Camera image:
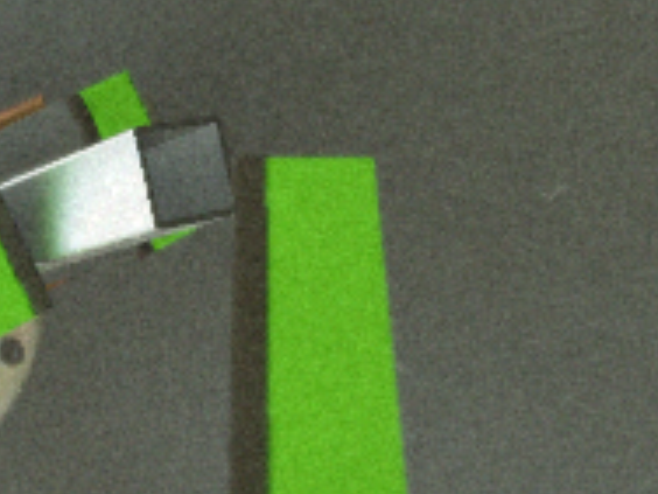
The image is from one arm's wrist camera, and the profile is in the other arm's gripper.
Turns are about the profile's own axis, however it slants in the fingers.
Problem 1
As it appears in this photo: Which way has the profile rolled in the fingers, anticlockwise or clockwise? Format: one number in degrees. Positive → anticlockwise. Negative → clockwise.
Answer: -15
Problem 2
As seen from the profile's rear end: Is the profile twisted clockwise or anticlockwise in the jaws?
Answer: anticlockwise
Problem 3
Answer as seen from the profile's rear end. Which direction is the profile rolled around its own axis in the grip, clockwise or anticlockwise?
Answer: anticlockwise
